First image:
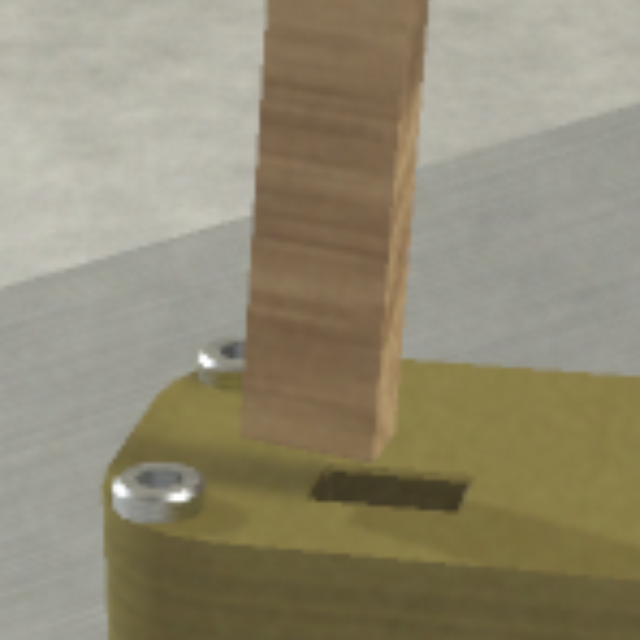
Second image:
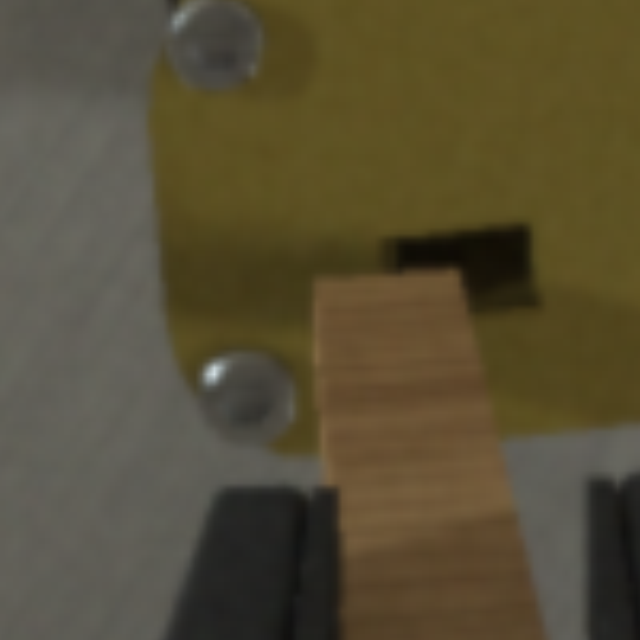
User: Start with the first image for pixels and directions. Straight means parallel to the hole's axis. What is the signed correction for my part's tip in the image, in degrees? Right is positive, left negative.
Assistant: 5°

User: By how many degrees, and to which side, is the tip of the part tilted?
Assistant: 5° to the left

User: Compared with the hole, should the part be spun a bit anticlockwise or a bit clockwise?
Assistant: anticlockwise

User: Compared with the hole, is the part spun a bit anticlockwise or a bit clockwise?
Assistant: clockwise

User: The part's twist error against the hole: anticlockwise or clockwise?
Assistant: The twist error is clockwise.

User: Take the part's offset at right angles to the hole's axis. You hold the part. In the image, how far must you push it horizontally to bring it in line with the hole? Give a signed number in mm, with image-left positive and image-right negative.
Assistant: -5.3 mm

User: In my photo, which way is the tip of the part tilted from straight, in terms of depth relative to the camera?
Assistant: Away from the camera

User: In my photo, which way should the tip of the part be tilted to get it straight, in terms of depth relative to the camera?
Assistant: Toward the camera

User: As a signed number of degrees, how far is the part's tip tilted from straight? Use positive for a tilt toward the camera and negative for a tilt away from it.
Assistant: -2°
